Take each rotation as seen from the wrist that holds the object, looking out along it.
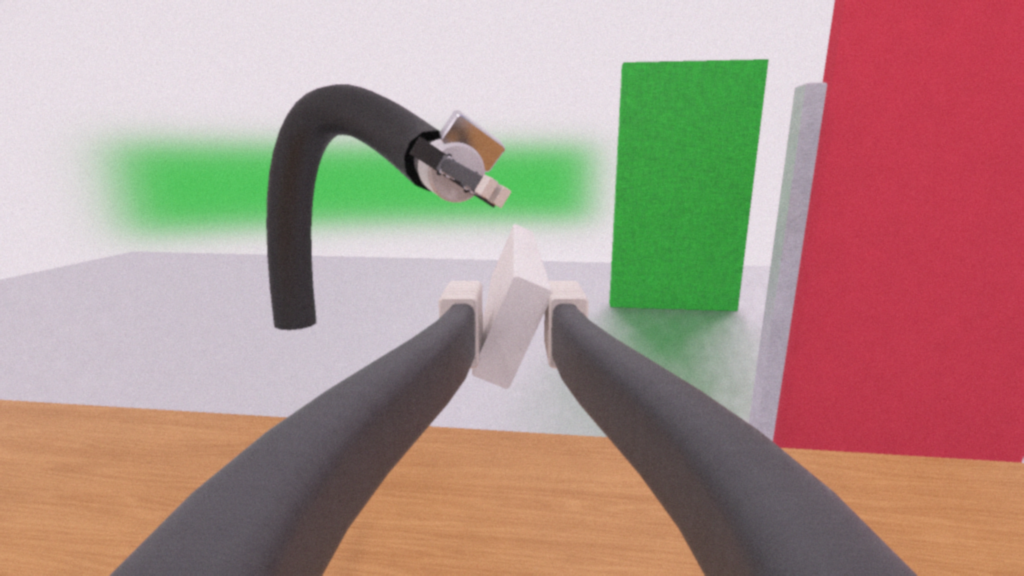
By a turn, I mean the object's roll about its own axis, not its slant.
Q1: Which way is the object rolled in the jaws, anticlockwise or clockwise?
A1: clockwise

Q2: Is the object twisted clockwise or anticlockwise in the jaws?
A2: clockwise
